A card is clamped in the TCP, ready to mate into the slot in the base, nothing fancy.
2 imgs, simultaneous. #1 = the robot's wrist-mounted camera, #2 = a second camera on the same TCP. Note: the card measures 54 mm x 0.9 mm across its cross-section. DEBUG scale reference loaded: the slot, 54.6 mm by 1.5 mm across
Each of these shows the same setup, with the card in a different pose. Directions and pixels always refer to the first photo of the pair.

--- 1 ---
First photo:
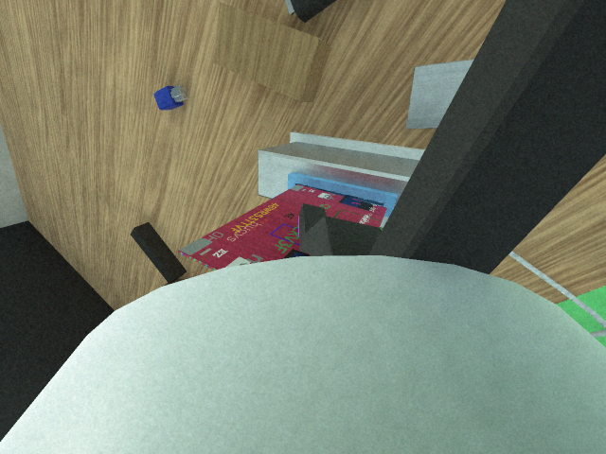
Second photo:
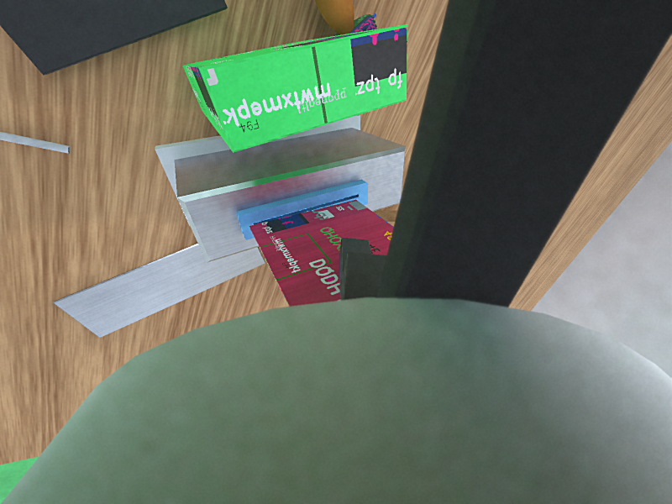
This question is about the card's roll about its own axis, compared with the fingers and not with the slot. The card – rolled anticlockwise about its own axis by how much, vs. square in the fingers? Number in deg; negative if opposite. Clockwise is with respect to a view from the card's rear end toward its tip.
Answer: 9.0

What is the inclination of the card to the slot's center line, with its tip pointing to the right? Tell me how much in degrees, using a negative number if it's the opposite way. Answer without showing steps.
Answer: 0.0

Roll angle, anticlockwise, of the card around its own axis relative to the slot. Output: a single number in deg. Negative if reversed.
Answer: -1.9
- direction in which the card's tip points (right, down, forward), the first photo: [0.45, -0.39, 0.81]

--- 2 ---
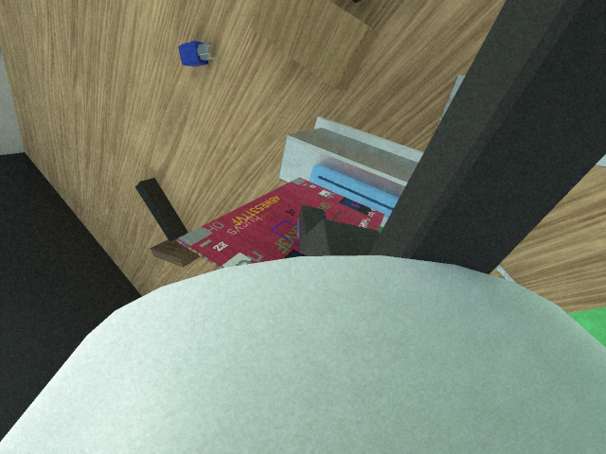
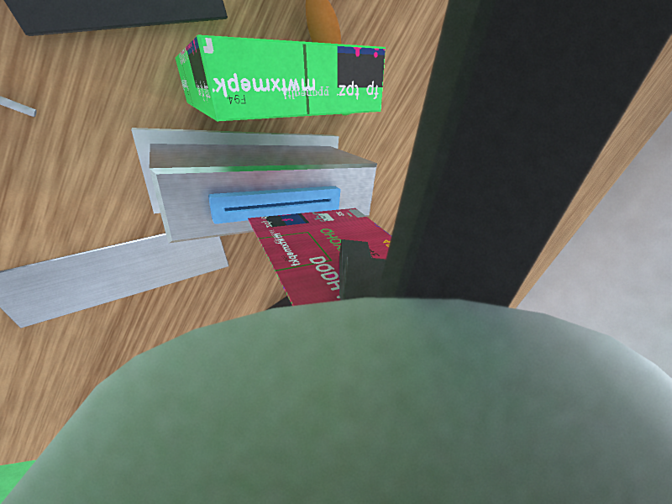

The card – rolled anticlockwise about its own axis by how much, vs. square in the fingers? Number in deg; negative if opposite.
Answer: 0.0

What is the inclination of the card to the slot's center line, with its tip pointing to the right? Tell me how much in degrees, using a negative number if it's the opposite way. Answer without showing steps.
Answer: -3.0

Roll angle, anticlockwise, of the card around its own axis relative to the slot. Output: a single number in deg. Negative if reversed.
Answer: 0.0
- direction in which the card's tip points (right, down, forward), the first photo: [0.45, -0.39, 0.81]

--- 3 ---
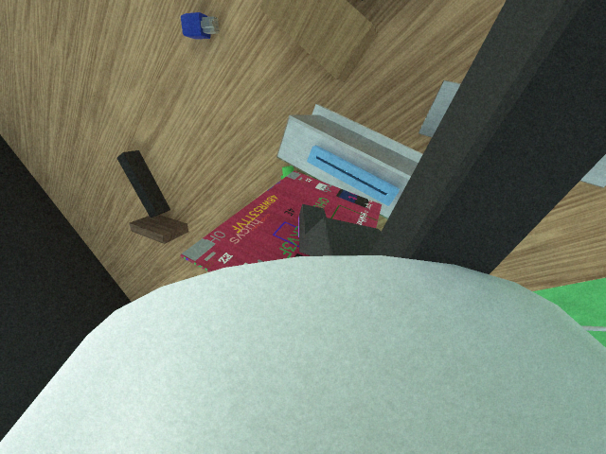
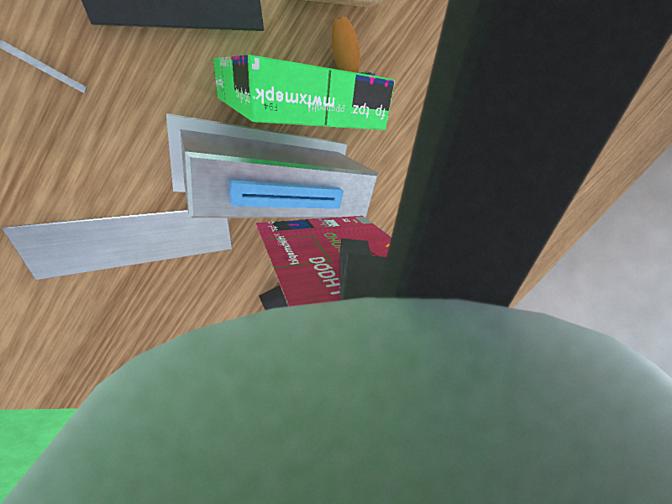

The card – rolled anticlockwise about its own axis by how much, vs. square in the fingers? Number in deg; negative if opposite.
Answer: 0.2

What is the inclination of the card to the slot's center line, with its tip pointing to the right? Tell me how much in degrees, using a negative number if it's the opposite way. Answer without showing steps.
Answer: -3.5

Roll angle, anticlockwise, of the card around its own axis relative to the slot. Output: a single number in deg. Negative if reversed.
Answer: 6.2
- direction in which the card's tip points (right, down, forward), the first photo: [0.39, -0.48, 0.79]

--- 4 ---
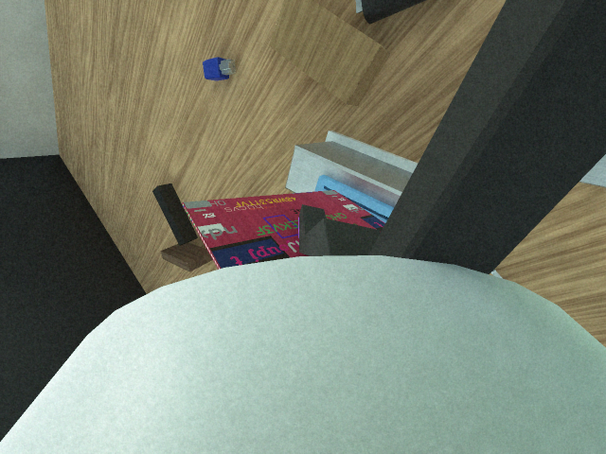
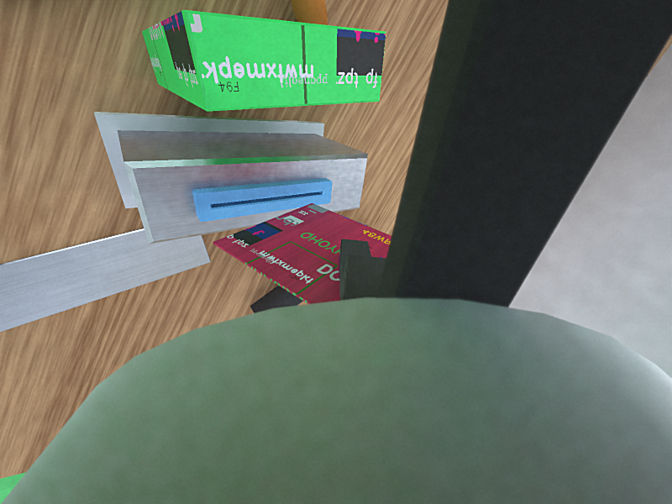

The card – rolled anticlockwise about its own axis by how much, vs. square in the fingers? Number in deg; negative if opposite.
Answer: 1.8

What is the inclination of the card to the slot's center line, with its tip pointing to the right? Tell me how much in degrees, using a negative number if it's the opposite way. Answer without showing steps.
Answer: 17.8

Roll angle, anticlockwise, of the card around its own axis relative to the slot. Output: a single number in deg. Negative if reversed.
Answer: 1.6
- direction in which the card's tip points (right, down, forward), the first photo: [0.78, -0.14, 0.61]

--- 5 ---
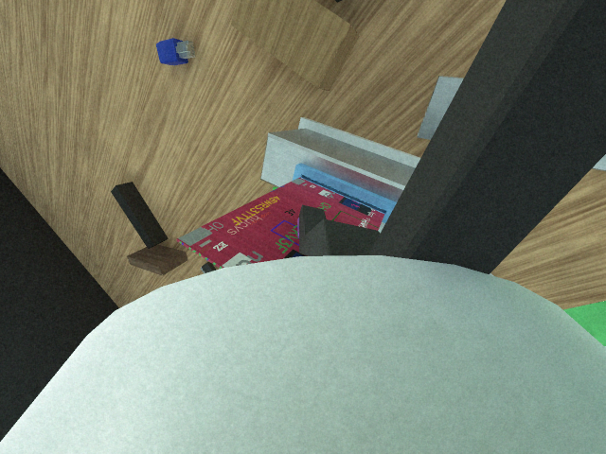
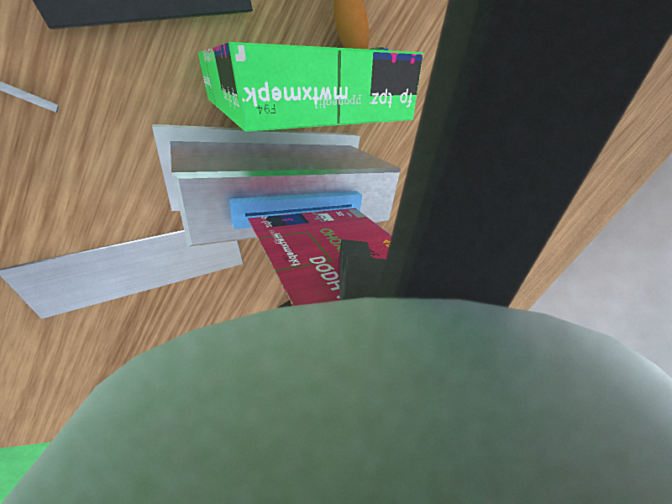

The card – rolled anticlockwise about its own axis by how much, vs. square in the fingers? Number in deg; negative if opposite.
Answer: 0.0

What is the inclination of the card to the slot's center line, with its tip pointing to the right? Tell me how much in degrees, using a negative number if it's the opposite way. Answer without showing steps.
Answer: 0.0

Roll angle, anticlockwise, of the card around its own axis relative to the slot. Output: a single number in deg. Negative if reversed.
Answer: 0.0
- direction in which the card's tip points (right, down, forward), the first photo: [0.45, -0.39, 0.81]
